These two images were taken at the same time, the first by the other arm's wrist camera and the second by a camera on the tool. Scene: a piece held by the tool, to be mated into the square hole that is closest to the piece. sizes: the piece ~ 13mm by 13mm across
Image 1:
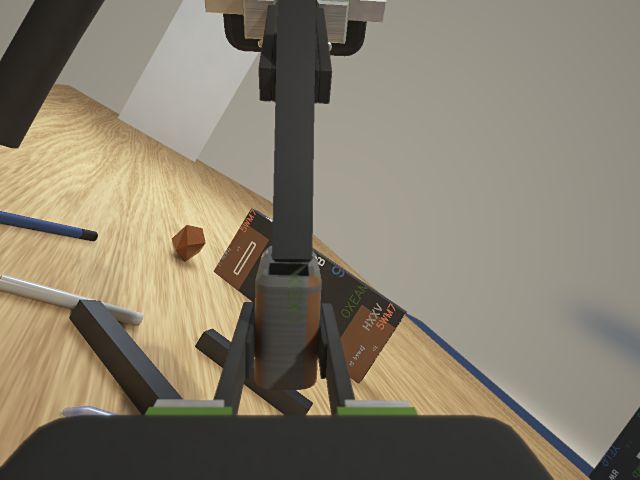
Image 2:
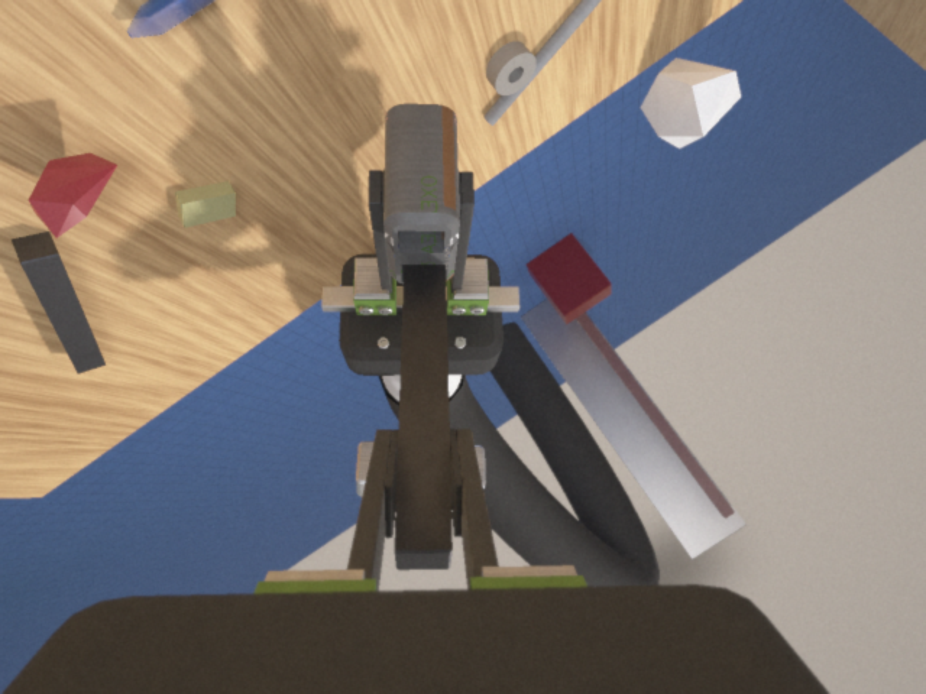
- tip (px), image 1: (292, 261)
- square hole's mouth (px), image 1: (288, 269)
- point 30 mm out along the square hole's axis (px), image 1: (291, 178)
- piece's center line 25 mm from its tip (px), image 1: (293, 188)
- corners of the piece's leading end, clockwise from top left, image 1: (273, 260), (310, 261), (308, 262), (275, 262)
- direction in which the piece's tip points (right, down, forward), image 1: [-0.01, 1.00, -0.09]
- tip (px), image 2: (424, 277)
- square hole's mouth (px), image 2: (421, 273)
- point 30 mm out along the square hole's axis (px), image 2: (422, 362)
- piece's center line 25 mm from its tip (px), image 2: (424, 339)
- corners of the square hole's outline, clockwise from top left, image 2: (400, 264), (442, 265), (441, 282), (401, 282)
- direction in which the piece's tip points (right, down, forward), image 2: [-0.03, -0.80, 0.60]
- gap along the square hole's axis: 2.1 mm
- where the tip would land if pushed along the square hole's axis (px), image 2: (424, 271)
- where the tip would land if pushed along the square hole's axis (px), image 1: (291, 267)

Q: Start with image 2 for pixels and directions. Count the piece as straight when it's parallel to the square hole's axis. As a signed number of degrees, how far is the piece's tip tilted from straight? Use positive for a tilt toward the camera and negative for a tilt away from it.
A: -18.7°

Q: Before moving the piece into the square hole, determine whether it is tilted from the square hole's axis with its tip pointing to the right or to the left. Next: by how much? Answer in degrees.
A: 0.6 degrees right

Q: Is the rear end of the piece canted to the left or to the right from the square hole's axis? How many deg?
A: 0.6 degrees left

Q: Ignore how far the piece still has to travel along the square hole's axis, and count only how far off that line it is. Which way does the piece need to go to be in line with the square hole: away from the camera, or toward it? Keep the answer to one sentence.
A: It needs to go away from the camera.

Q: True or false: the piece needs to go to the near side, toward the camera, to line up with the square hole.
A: False

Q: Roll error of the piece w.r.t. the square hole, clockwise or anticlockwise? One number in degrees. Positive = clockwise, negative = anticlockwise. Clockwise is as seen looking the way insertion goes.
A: 0.0

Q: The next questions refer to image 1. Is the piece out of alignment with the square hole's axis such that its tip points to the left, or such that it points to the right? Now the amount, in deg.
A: 0.7 degrees right
